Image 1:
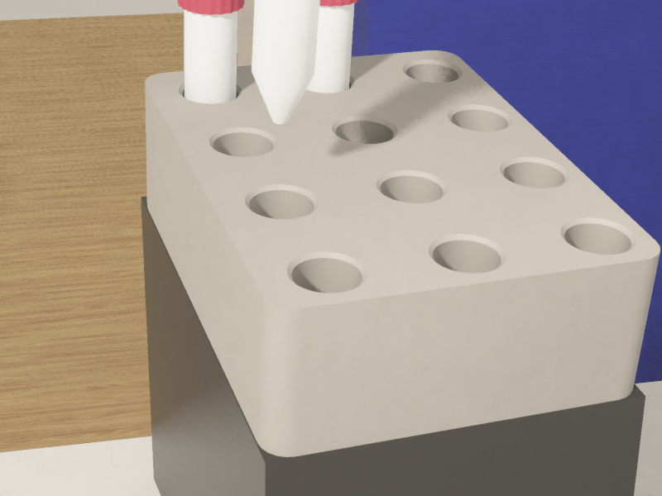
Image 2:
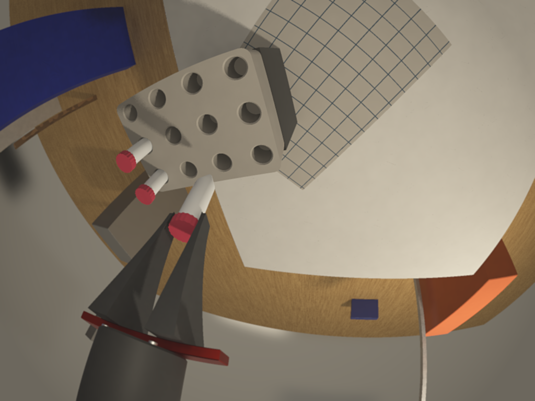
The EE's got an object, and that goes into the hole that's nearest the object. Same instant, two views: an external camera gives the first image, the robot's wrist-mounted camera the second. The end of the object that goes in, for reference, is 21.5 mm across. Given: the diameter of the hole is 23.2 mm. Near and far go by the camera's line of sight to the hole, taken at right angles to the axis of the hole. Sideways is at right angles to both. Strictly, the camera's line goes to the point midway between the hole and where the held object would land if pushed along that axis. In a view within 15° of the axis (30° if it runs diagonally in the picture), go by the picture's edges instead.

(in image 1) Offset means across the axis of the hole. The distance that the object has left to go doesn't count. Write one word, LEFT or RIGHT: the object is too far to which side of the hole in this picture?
LEFT
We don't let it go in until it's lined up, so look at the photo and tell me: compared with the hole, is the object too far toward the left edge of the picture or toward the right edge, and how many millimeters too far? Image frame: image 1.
Toward the left edge, 1.6 mm
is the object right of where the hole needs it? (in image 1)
no
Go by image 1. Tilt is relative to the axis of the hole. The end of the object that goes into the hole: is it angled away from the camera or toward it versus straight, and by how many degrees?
Away from the camera, 5°
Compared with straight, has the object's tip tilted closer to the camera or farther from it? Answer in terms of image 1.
Farther from the camera.
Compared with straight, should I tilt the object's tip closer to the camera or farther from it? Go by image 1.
Closer to the camera.
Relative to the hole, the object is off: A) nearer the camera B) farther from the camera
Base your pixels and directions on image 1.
B
